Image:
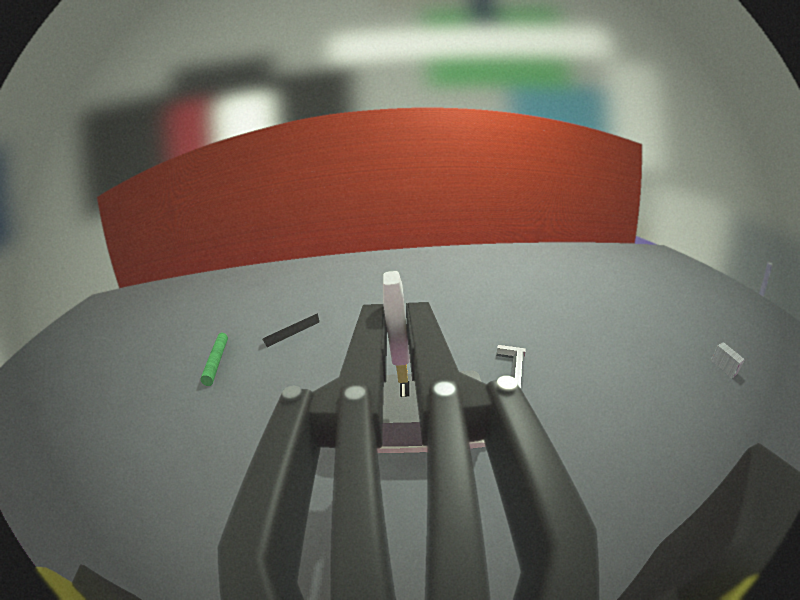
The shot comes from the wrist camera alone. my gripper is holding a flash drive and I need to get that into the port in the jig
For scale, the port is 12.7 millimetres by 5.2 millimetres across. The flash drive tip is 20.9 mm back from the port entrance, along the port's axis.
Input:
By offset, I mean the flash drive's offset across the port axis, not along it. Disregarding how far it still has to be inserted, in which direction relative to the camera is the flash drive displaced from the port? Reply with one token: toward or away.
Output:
toward
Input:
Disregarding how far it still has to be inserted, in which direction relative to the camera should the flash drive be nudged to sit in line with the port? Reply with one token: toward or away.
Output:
away
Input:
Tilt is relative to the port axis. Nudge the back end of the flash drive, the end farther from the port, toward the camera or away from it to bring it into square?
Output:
Away from it
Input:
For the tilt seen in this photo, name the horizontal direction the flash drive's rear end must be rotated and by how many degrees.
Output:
Right, 2°
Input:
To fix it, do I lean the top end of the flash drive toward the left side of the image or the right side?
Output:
Right side
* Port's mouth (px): (404, 388)
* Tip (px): (402, 373)
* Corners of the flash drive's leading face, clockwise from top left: (397, 365), (406, 364), (408, 382), (398, 383)
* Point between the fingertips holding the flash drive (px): (396, 317)
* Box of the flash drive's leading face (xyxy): [397, 364, 408, 383]
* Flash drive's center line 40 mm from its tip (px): (393, 300)
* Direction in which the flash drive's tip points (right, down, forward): [0.09, 0.86, 0.50]
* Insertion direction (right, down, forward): [0.06, 0.90, 0.43]
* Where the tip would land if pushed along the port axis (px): (405, 404)
